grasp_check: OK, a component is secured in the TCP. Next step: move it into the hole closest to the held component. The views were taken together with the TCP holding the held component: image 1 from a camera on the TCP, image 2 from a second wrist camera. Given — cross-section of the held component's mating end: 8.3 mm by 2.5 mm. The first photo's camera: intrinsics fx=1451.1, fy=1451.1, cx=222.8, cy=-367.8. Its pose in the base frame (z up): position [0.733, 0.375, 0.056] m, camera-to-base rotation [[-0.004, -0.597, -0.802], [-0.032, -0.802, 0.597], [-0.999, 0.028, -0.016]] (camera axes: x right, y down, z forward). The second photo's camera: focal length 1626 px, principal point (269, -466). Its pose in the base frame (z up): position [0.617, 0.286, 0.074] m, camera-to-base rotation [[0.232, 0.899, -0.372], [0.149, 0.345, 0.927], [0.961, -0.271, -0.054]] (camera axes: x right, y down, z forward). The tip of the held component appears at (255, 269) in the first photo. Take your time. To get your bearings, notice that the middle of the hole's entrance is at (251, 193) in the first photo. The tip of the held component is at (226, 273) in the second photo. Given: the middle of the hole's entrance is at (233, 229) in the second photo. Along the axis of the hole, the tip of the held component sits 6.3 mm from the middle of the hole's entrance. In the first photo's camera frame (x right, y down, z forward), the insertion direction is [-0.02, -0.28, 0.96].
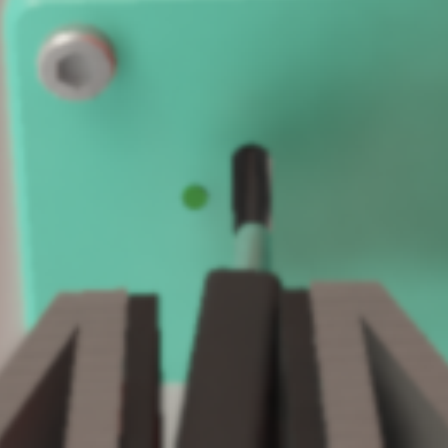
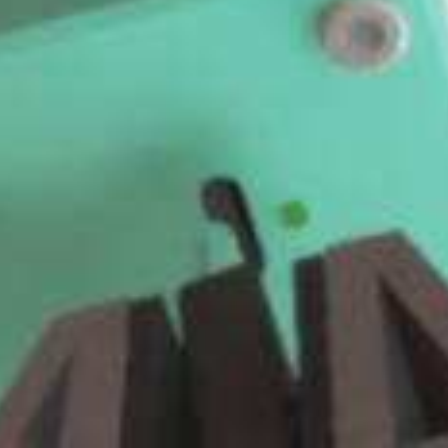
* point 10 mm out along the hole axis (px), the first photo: (257, 286)
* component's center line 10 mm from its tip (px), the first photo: (240, 374)
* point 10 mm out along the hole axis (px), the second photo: (233, 336)
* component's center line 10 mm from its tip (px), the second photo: (248, 385)
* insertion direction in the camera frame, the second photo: [-0.02, -0.27, 0.96]
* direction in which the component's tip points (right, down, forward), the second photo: [-0.16, -0.23, 0.96]
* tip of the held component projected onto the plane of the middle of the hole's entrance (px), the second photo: (226, 209)
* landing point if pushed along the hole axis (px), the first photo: (252, 212)

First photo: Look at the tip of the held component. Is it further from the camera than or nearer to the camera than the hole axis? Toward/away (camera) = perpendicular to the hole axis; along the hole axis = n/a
further

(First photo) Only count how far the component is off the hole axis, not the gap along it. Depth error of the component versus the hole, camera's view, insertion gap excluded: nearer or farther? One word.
farther

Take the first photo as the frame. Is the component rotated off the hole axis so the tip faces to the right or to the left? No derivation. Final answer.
right

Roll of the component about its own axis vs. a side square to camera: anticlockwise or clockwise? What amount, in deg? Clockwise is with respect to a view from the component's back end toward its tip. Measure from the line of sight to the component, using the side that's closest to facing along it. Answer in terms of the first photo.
8° anticlockwise

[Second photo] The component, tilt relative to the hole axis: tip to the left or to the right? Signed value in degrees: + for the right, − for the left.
-8

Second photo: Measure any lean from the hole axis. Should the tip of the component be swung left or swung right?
It should be swung right.

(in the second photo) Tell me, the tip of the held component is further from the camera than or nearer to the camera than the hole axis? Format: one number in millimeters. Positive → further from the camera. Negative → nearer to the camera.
-1.7

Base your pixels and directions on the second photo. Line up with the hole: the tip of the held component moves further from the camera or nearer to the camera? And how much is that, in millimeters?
1.7 mm further
